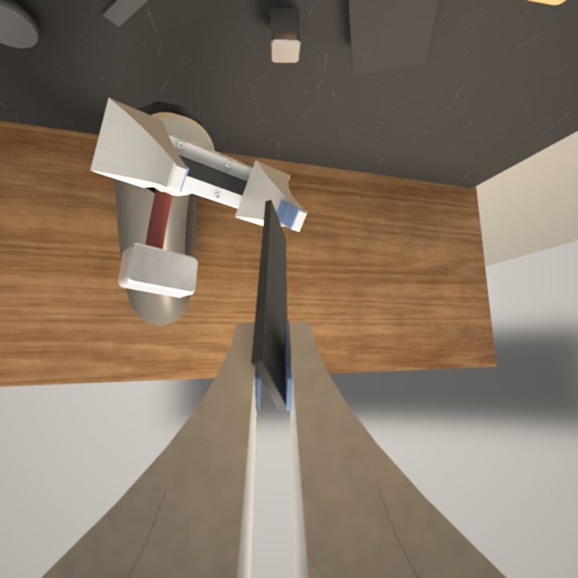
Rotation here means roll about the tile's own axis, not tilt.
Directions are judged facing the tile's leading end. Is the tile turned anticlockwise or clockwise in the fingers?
Clockwise
